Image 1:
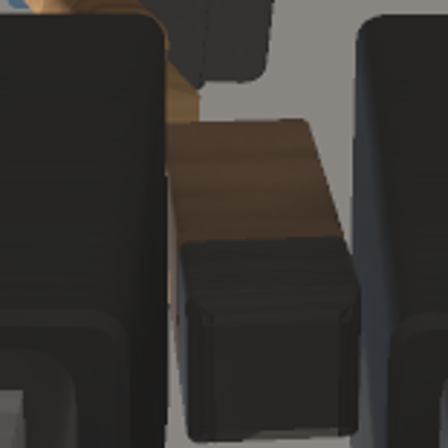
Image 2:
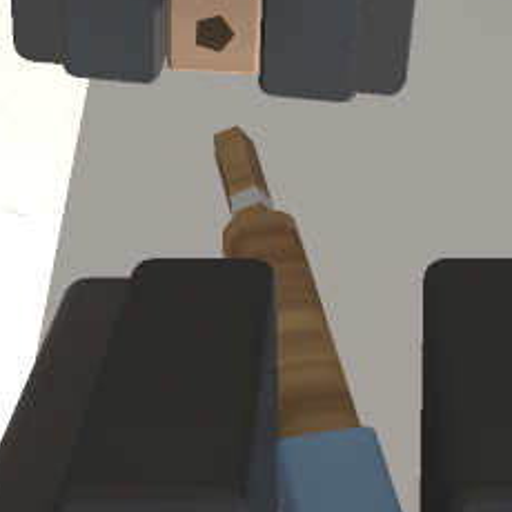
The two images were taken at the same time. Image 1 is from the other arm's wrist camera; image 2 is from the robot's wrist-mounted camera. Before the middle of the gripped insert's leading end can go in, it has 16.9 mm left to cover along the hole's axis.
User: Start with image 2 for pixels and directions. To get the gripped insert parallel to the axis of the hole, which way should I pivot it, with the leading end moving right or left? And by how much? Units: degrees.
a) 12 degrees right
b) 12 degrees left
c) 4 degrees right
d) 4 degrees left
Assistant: a

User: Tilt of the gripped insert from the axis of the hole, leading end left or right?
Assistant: left

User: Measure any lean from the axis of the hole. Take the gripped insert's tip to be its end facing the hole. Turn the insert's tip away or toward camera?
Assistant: away

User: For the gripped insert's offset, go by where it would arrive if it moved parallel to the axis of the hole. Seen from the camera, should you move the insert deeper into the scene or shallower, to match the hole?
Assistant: Shallower

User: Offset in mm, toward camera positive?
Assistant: -2 mm

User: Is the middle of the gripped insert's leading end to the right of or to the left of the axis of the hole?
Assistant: right

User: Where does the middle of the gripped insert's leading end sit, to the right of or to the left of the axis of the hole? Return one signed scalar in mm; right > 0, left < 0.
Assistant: 2
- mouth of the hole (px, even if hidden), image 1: [234, 185]
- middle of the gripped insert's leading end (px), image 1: [177, 113]
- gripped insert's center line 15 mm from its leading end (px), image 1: [124, 52]
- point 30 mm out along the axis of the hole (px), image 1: [197, 18]
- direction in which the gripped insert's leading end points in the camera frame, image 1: [0.27, 0.32, -0.91]
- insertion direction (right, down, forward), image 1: [0.07, 0.39, -0.92]
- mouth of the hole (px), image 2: [213, 33]
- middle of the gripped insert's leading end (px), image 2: [231, 142]
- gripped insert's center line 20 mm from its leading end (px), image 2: [272, 281]
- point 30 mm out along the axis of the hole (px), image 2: [199, 199]
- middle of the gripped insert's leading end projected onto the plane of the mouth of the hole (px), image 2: [236, 53]
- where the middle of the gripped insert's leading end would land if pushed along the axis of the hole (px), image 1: [196, 217]
